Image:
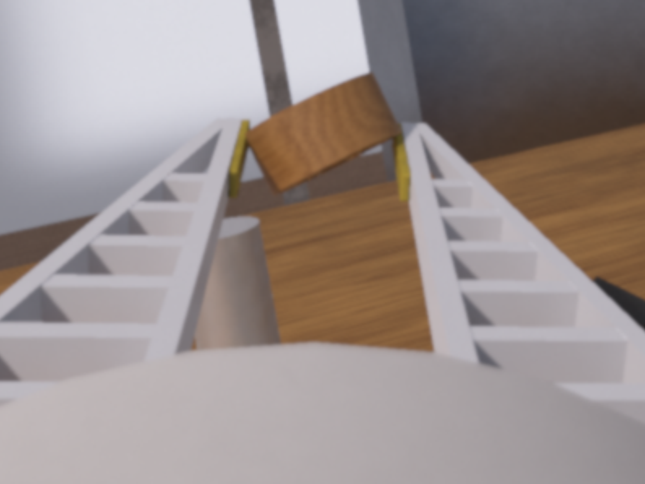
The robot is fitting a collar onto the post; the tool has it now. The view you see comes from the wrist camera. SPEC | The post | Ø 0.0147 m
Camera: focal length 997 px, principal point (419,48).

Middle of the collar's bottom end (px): (338,164)
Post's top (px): (218,229)
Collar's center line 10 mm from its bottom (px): (312,112)
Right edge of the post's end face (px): (259,220)
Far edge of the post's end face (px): (218,219)
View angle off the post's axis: 77 degrees
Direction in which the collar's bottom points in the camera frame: [0.45, 0.89, -0.09]
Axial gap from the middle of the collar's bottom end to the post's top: 9.3 mm
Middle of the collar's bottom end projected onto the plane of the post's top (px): (347,216)

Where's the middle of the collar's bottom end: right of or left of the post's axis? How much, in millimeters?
Right, 22.3 mm

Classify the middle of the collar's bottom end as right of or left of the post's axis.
Right

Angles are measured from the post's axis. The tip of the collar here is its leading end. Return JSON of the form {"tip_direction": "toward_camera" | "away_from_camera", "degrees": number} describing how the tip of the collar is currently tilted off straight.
{"tip_direction": "toward_camera", "degrees": 13}

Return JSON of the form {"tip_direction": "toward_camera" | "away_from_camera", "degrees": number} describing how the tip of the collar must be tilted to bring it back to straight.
{"tip_direction": "away_from_camera", "degrees": 13}

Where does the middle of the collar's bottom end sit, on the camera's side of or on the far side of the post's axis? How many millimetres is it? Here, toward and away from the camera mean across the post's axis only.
Camera's side, 10.3 mm

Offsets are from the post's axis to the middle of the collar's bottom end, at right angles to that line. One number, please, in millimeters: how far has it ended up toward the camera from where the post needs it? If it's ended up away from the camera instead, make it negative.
+10.3 mm

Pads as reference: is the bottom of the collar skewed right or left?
Right

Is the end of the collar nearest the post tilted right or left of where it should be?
right

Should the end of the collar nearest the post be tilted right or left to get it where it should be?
left
